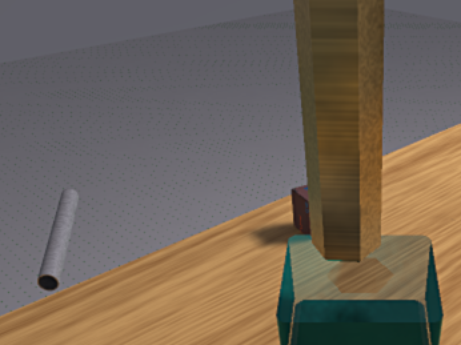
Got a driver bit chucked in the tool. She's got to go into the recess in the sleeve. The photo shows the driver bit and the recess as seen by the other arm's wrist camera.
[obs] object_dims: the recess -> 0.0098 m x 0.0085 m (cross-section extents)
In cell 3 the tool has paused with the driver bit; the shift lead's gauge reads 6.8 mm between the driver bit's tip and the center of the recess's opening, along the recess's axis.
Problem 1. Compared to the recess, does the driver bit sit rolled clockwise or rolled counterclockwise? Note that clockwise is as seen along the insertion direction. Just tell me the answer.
clockwise
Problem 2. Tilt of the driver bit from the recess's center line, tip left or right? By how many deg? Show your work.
Tip at (346, 247)
20 mm back along its center line: (341, 83)
If it were straight, that would be at (343, 86)
The difference has a component of 2.1 px left
At about 9.37 px/mm, that's 2.1 / 9.37 = 0.2 mm
Its tail end leans asin(0.2 / 20) = 1° that way, so its tip points right
So: right, 1°
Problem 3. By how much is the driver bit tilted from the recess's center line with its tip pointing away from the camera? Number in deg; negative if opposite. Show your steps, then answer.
If it were straight, the driver bit would be seen about 57° from end-on
It's seen about 60° from end-on
Its tail end leans 60 - 57 = 3° farther from the camera, so its tip points closer to the camera
So: -3
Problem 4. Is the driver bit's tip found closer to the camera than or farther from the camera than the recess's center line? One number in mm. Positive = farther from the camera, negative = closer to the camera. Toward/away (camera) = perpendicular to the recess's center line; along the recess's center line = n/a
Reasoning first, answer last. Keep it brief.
Tip at (346, 247), recess at (359, 274)
Gap along the axis ≈ 6.8 mm
Pushed straight in, it lands at (347, 289)
Its miss has a component of 14.2 px closer to the camera
Scale that way ≈ 4.27 px/mm
Offset = 14.2 / 4.27 = 3.3 mm
So: -3.3
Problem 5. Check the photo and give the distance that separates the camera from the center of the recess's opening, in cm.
8.3 cm
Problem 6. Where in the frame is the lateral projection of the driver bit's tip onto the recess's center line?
(359, 233)
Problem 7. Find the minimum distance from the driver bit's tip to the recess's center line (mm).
3.8 mm
